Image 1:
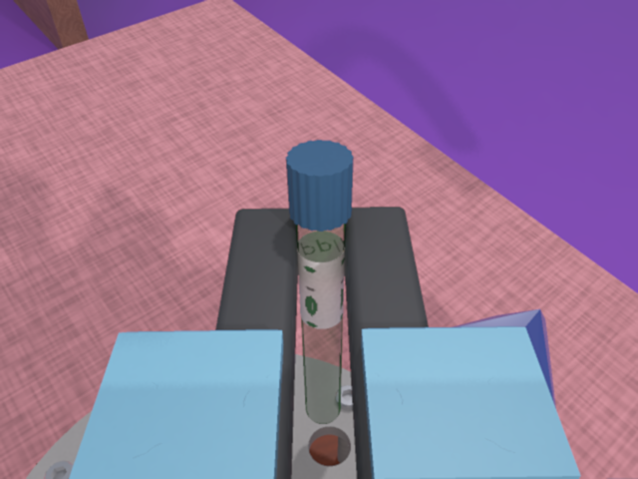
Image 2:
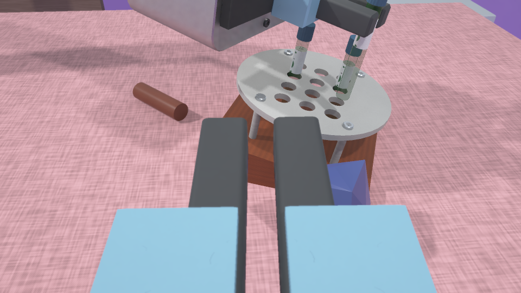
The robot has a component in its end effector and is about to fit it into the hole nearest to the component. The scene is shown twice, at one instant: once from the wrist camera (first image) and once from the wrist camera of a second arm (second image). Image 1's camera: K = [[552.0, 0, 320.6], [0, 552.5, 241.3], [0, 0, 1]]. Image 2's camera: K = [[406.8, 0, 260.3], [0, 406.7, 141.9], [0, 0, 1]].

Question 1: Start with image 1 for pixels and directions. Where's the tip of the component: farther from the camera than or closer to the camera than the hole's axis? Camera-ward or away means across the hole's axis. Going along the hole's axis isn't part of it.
Farther
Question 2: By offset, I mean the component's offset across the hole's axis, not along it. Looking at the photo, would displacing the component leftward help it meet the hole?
No
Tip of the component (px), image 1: (323, 409)
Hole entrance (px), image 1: (329, 445)
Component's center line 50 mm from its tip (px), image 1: (320, 245)
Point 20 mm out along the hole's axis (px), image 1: (329, 398)
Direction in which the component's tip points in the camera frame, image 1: [0.01, 0.75, 0.66]
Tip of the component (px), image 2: (342, 97)
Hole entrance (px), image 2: (332, 114)
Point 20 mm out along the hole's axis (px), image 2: (342, 86)
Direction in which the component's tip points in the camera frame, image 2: [-0.17, 0.77, 0.62]
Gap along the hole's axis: 1.3 cm
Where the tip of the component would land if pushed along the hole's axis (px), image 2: (336, 114)
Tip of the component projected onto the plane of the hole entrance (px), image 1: (323, 439)
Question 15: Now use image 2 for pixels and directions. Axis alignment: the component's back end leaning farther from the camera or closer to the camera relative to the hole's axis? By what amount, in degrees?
0°
